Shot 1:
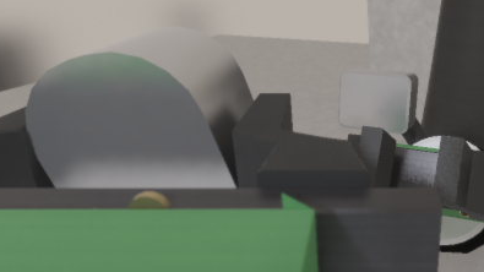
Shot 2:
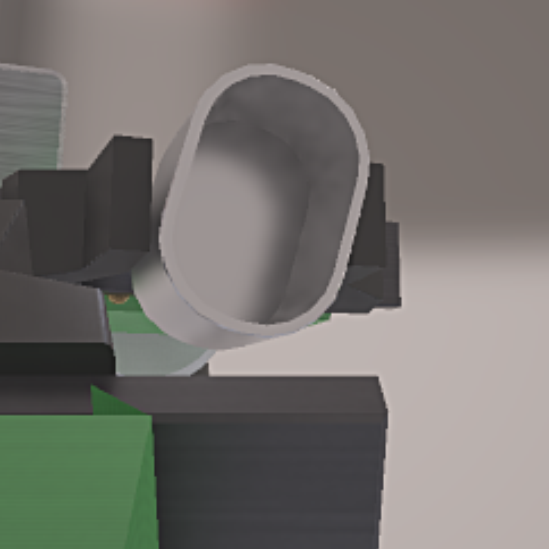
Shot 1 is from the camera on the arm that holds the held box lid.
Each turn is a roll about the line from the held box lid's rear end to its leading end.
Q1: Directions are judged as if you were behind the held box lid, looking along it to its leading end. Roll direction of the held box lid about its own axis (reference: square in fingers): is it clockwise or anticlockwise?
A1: anticlockwise

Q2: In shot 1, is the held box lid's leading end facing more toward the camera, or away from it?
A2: away

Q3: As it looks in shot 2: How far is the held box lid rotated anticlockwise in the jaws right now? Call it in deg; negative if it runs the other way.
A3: -16

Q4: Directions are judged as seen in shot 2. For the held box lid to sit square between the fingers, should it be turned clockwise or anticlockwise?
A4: anticlockwise
